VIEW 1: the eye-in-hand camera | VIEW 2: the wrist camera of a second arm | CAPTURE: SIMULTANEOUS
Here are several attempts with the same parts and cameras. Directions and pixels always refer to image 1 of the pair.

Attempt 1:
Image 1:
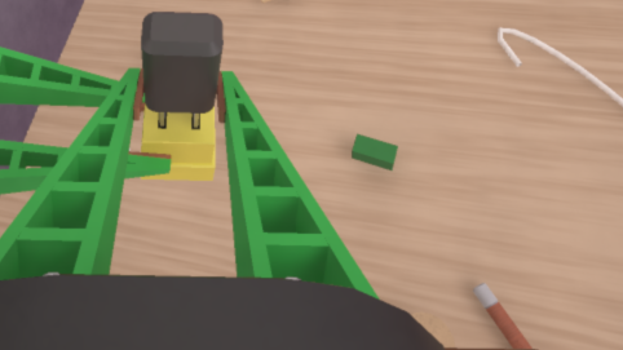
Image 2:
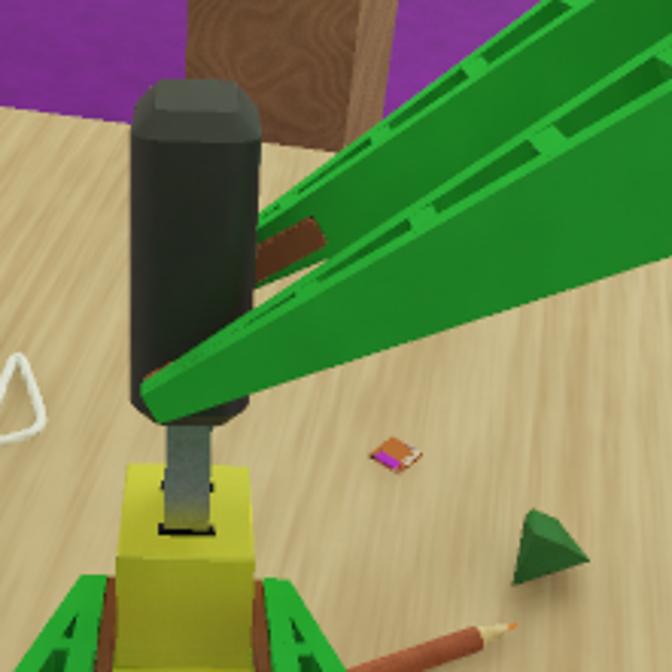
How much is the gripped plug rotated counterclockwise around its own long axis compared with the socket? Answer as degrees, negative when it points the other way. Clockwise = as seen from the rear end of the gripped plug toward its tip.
0.0
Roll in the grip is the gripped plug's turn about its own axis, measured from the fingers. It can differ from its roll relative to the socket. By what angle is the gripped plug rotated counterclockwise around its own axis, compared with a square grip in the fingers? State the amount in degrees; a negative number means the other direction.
0.0
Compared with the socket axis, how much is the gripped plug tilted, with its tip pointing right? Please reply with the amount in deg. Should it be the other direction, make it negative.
0.0
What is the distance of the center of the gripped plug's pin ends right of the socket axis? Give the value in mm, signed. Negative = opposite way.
0.0
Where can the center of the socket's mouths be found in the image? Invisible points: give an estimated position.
(179, 119)

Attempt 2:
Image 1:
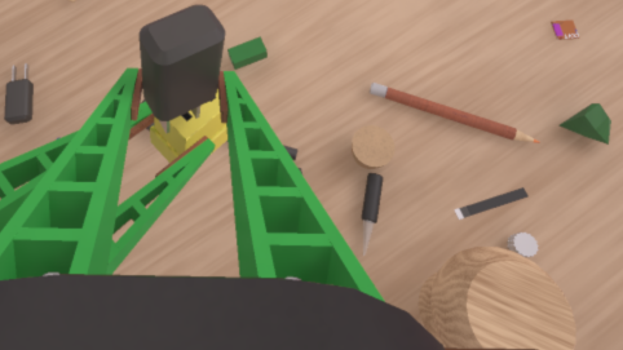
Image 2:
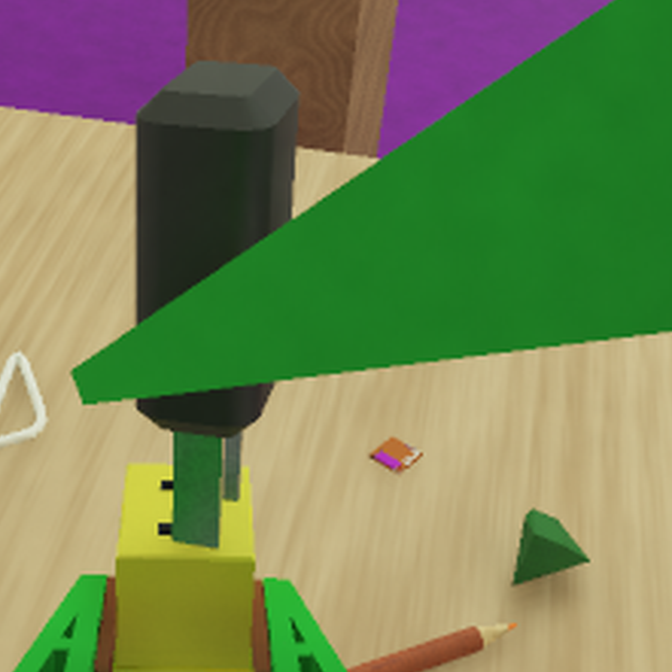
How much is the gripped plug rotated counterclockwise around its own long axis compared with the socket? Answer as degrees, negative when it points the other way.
-13.1
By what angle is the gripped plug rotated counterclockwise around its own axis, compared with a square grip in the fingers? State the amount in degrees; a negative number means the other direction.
30.3
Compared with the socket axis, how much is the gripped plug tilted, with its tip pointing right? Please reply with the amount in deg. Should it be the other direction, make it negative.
0.0
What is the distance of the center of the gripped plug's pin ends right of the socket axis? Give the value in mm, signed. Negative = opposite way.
-5.8
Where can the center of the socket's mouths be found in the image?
(195, 102)

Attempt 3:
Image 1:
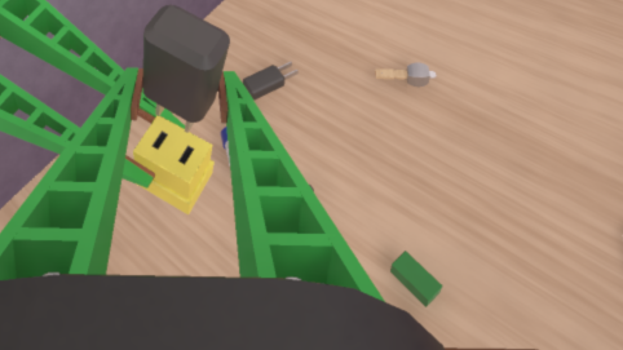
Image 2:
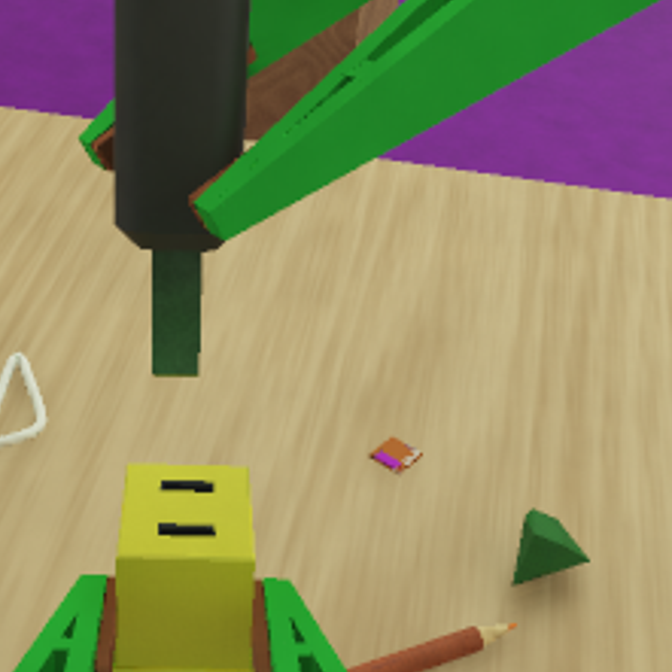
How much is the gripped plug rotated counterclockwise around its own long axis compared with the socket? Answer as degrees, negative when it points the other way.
-0.4
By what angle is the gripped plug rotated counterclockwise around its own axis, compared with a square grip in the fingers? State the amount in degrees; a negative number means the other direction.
-29.2
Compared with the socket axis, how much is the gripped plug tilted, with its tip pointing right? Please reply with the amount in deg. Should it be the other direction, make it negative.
-2.7
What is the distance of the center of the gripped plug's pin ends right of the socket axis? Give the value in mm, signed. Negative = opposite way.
0.8
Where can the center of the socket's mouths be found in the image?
(173, 147)
